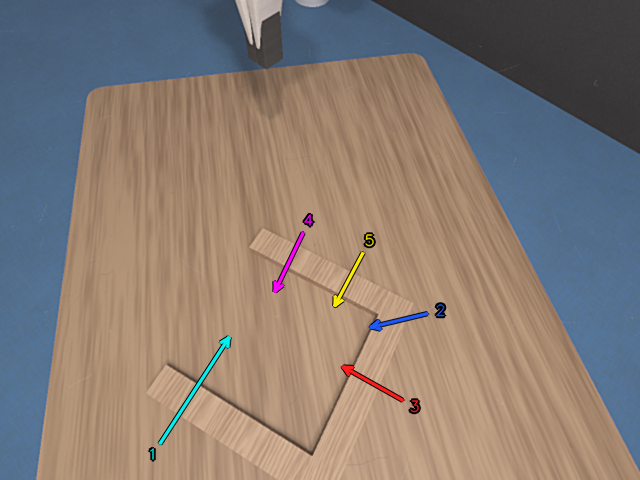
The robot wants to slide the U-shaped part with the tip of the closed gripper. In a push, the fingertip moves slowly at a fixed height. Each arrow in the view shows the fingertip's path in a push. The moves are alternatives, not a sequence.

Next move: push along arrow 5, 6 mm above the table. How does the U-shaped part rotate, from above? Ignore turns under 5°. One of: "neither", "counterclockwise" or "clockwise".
neither

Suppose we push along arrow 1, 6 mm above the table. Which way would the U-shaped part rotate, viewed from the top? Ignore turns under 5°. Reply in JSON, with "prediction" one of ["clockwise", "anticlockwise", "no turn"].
{"prediction": "clockwise"}
